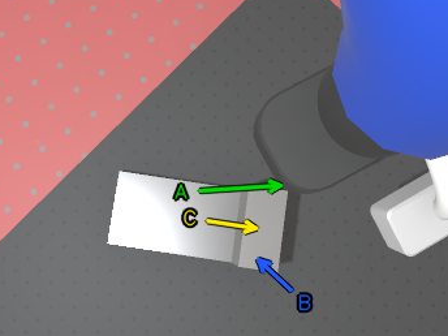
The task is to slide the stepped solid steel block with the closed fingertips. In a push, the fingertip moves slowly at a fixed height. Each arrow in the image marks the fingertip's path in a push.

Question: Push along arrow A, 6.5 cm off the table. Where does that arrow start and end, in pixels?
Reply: From [200, 190] to [280, 185]

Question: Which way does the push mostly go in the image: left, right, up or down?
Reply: right

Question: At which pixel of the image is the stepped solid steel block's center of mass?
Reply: [218, 222]

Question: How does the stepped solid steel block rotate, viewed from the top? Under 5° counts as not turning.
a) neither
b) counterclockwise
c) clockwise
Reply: c
